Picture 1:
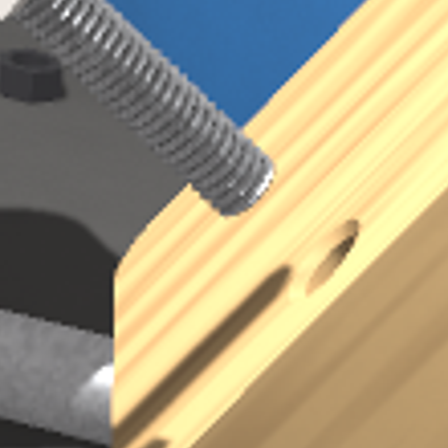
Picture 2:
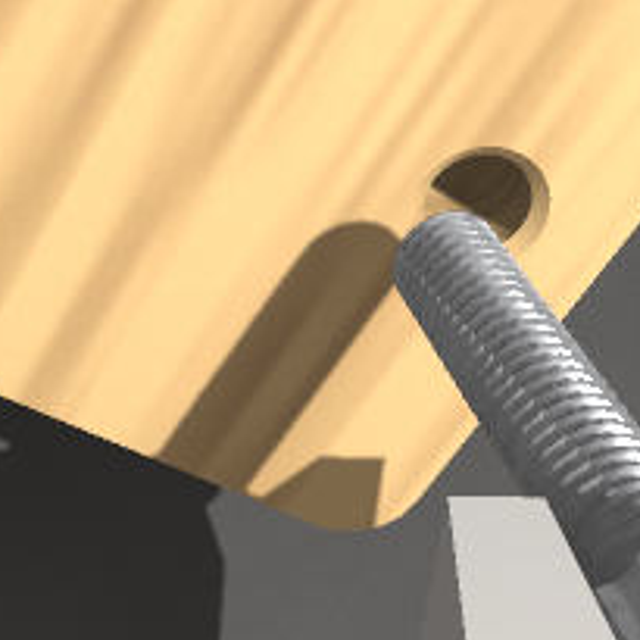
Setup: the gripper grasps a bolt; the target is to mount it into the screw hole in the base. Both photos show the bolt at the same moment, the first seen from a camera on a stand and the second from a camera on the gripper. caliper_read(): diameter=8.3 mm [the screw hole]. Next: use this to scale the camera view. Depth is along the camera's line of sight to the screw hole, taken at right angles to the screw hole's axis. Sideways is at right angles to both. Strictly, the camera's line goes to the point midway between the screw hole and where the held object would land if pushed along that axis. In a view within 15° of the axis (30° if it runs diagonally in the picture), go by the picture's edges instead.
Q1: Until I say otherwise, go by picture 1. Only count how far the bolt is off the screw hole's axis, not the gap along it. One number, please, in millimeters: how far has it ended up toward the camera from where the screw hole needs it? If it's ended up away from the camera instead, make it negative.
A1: -4.6 mm
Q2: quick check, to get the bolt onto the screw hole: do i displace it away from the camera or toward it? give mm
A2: toward the camera, 4.6 mm
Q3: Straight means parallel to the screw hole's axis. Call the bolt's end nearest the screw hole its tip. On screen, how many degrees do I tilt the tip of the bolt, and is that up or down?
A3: 3°, up
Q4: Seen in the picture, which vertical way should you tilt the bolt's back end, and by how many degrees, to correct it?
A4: Down, 3°
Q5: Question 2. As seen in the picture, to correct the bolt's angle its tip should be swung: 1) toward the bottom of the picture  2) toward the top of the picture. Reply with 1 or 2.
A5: 2
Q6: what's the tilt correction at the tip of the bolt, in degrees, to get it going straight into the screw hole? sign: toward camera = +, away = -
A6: +10°
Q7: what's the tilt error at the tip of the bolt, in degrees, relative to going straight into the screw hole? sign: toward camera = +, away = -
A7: -10°
